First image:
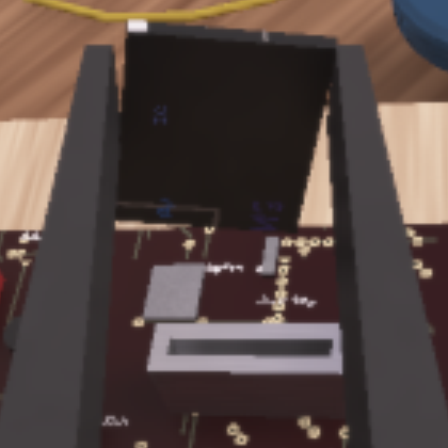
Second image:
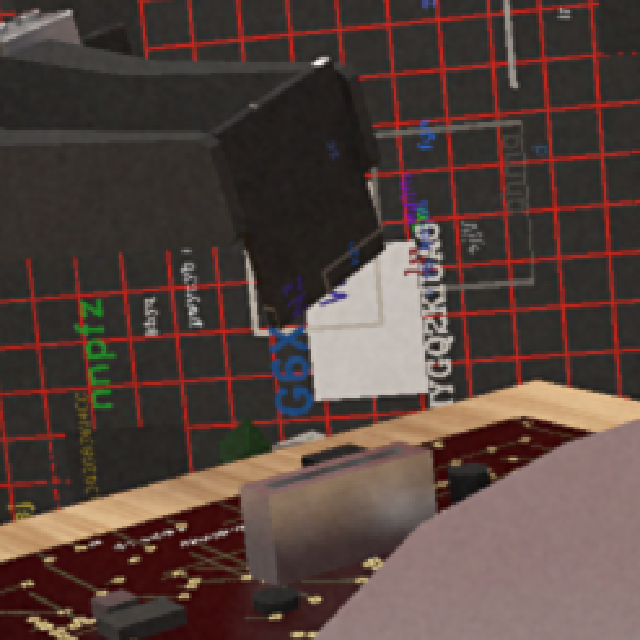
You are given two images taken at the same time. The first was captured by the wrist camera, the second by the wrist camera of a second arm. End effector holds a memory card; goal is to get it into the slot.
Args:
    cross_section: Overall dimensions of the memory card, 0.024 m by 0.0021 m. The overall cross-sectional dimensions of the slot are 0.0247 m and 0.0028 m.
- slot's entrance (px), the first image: (248, 347)
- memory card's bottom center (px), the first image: (205, 222)
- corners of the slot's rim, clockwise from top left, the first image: (170, 338), (332, 339), (331, 356), (167, 355)
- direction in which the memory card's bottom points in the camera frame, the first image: [-0.11, 0.72, 0.68]
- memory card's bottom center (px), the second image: (330, 288)
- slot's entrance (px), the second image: (336, 467)
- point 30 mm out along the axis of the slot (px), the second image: (317, 272)
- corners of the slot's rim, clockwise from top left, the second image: (263, 484), (395, 447), (406, 451), (274, 488)
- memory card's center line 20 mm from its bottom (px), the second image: (293, 169)
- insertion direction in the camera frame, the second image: [0.11, 0.98, 0.14]
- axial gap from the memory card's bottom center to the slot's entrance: 2.8 cm
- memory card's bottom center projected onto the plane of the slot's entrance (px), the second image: (347, 470)
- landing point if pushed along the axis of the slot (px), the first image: (249, 332)
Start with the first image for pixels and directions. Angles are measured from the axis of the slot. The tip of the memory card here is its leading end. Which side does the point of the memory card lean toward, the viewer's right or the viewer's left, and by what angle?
The viewer's left, 20°
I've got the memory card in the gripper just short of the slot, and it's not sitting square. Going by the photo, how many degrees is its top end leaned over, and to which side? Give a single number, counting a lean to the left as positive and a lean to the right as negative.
-20°
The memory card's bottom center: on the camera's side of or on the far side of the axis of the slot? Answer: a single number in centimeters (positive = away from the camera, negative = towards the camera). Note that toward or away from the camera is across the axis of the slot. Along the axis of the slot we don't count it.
0.2
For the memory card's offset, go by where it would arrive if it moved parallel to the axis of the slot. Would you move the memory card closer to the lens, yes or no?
Yes
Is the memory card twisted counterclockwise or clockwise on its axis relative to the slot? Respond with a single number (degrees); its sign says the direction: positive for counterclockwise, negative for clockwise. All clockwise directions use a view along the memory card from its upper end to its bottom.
9
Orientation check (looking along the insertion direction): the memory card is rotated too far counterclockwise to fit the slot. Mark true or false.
True
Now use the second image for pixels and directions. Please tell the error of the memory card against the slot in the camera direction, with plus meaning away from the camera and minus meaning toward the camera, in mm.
-2 mm
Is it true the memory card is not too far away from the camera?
Yes
